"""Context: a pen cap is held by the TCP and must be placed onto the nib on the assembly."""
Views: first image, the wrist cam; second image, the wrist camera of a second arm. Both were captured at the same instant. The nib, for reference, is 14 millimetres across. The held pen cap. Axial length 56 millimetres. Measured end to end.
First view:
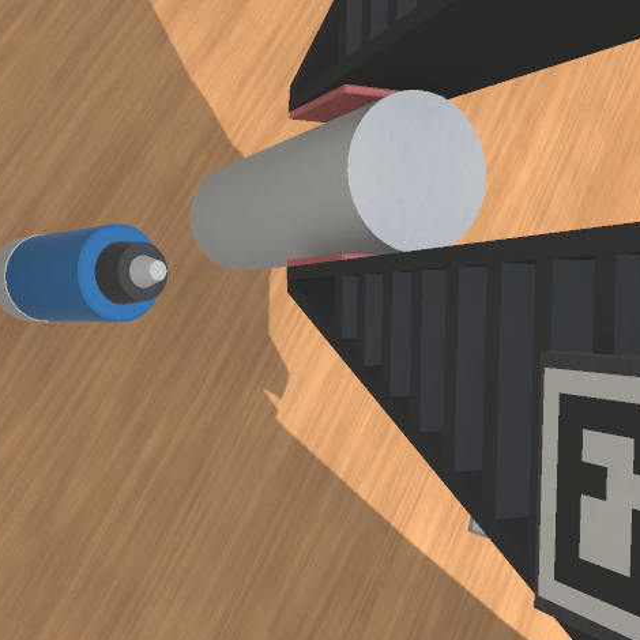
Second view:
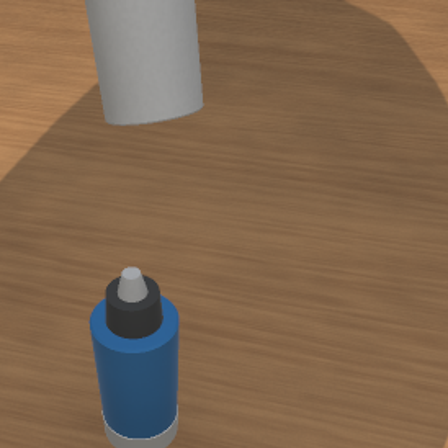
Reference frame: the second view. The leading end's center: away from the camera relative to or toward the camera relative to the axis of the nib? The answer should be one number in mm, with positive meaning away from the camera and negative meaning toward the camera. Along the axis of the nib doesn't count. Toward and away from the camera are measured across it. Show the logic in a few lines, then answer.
The second view: leading end at (154, 114), nib at (131, 273)
The first view: leading end at (239, 218), nib at (158, 270)
Let g be the gap along the axis, d the offset away from the second view's camera, and s the offset to the right in the second view
s ≈ 6.0 mm
In the second view it looks 28.6 mm out along the axis: 0.77 g + 0.64 d - 0.02 s = 28.6
In the first view it looks 14.9 mm out along the axis: 0.56 g - 0.76 d + 0.32 s = 14.9
Solving: g = 31.9 mm, d = 6.5 mm
=> 6.5
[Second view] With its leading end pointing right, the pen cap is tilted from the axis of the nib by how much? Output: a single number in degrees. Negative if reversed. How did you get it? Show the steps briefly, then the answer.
Leading end at (154, 114)
10 mm back along its center line: (146, 52)
If it were straight, that would be at (153, 56)
The difference has a component of 6.2 px left
At about 5.74 px/mm, that's 6.2 / 5.74 = 1.1 mm
Its rear end leans asin(1.1 / 10) = 6° that way, so its leading end points right
=> 6
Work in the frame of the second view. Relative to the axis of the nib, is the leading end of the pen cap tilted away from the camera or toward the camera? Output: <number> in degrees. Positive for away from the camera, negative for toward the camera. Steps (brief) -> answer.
If it were straight, the pen cap would be seen about 64° from end-on
It's seen about 81° from end-on
Its rear end leans 81 - 64 = 17° away from the camera, so its leading end points toward the camera
=> -17
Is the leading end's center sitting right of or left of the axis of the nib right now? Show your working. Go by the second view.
Leading end at (154, 114), nib at (131, 273)
Gap along the axis ≈ 31.9 mm
Pushed straight on, it lands at (157, 252)
Its miss has a component of 26.6 px right
Scale that way ≈ 4.42 px/mm
Offset = 26.6 / 4.42 = 6.0 mm
=> Right
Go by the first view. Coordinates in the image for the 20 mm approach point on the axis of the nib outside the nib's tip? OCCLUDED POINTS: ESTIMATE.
(217, 266)
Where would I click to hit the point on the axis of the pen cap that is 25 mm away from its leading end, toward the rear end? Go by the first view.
(300, 202)
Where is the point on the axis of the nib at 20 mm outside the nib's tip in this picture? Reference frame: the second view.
(125, 193)
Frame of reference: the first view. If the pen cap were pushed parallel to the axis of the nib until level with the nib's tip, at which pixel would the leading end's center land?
(139, 231)
